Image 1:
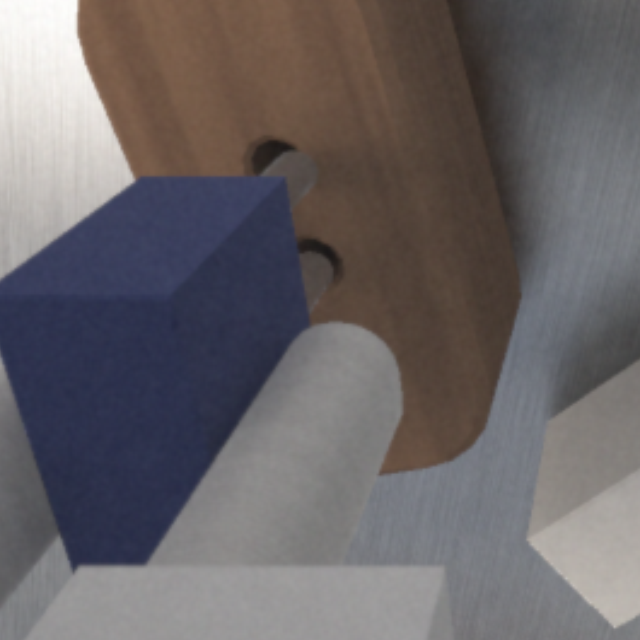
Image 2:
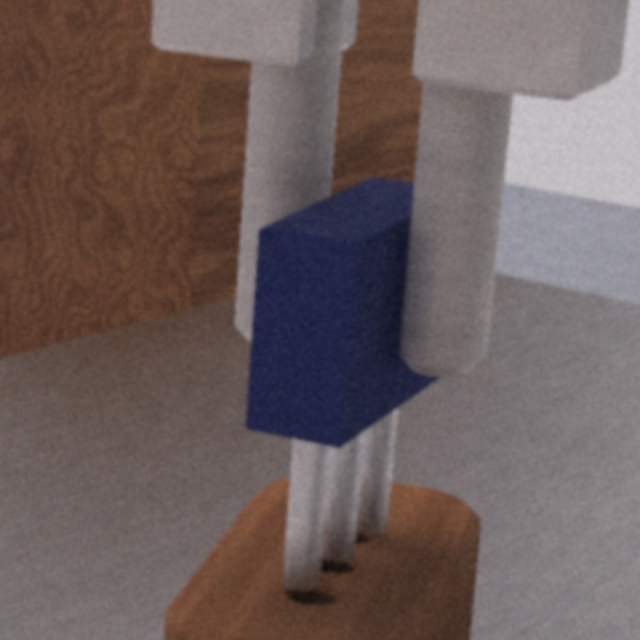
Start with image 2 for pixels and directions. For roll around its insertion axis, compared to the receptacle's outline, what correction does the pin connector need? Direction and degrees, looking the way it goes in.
Counterclockwise 11°
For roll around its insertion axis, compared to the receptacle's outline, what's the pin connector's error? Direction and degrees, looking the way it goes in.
Clockwise 11°
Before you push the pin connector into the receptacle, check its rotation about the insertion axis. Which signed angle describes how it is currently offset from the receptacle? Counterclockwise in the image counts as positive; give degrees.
-11°
